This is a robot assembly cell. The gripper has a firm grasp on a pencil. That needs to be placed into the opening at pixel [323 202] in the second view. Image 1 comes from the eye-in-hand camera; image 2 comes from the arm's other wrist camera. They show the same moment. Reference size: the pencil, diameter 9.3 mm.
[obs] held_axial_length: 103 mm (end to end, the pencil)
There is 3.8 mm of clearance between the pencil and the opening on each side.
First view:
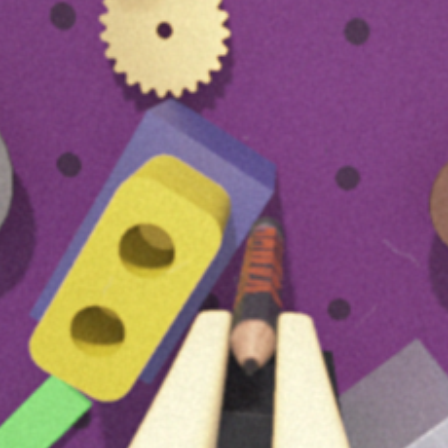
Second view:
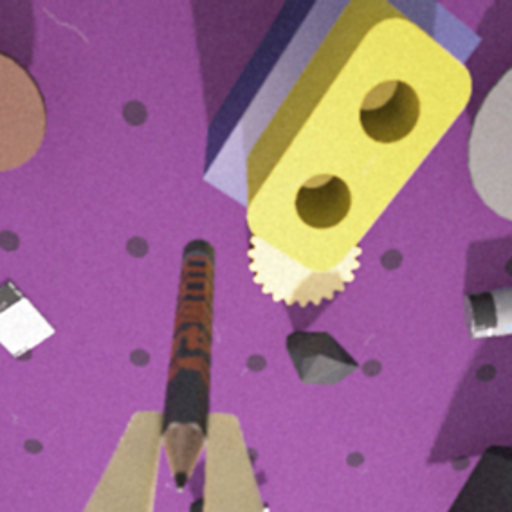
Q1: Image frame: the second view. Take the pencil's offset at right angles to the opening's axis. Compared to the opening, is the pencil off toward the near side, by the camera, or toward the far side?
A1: Toward the far side, 5.1 mm.
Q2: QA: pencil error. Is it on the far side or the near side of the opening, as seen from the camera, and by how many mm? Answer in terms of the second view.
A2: Far side, 5.1 mm
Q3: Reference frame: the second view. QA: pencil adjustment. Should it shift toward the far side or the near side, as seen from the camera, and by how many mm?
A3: Near side, 5.1 mm
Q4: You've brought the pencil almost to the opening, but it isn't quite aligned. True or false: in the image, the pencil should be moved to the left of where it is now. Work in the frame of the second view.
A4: False
